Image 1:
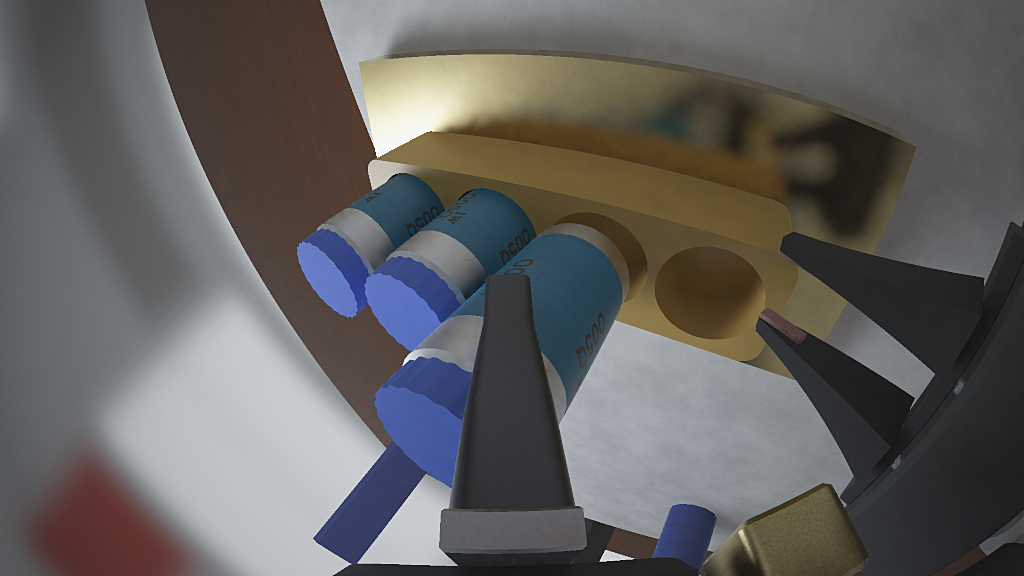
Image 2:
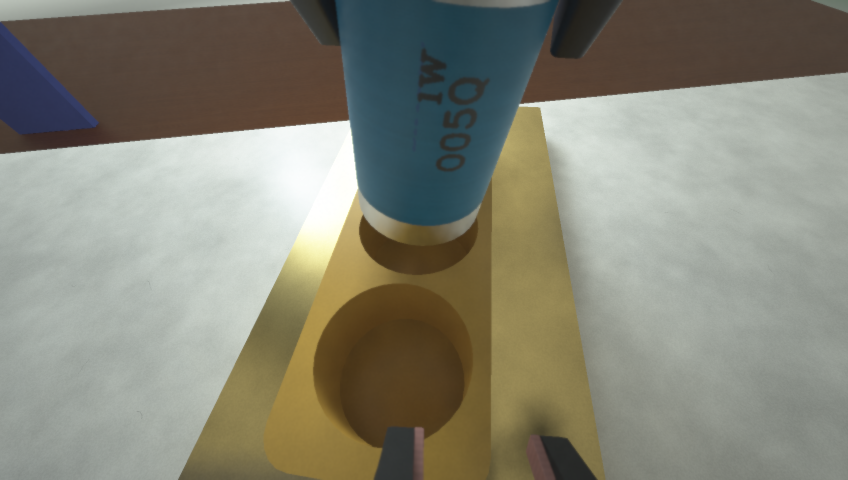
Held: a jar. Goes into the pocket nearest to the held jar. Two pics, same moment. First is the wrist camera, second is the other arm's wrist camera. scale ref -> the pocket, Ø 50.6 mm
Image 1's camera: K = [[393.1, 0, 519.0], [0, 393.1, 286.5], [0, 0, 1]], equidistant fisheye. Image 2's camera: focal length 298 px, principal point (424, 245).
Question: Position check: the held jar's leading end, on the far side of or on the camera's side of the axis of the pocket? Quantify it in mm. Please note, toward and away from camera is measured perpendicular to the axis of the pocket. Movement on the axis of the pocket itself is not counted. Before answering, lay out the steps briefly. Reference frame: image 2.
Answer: Image 2: leading end at (419, 199), pocket at (418, 223)
Image 1: leading end at (578, 272), pocket at (594, 261)
Let g be the gap along the axis, d the offset away from image 2's camera, and s the offset to the right in image 2
s ≈ 0.9 mm
In image 2 it looks 9.7 mm out along the axis: 0.65 g + 0.76 d = 9.7
In image 1 it looks -3.6 mm across the axis (right is positive): -0.85 d - 0.53 s = -3.6
Solving: g = 10.6 mm, d = 3.7 mm
=> far side, 3.7 mm
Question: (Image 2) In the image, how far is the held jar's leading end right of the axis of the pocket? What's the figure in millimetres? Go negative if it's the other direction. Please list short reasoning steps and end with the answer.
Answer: Leading end at (419, 199), pocket at (418, 223)
Gap along the axis ≈ 10.6 mm
Pushed straight in, it lands at (420, 217)
Its miss has a component of 2.1 px right
Scale that way ≈ 2.32 px/mm
Offset = 2.1 / 2.32 = 0.9 mm
=> +0.9
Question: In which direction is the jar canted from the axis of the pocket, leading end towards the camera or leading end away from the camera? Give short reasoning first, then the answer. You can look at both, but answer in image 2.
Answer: If it were straight, the jar would be seen about 45° from end-on
It's seen about 43° from end-on
Its rear end leans 45 - 43 = 2° towards the camera, so its leading end points away from the camera
=> away
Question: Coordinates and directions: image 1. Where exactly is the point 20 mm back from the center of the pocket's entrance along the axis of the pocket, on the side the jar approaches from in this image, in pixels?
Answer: (578, 287)
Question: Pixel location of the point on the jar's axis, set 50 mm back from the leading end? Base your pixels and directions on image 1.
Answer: (527, 338)
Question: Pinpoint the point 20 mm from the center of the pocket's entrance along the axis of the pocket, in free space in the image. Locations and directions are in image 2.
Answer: (416, 188)
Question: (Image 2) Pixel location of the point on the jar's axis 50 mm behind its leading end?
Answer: (435, 71)
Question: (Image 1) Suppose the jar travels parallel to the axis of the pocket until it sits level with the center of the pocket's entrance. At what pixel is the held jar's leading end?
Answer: (586, 259)
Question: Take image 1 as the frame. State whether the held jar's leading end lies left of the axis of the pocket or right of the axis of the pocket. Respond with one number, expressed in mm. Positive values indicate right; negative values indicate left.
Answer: -3.6
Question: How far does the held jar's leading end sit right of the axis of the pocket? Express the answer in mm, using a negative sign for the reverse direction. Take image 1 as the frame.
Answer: -3.6
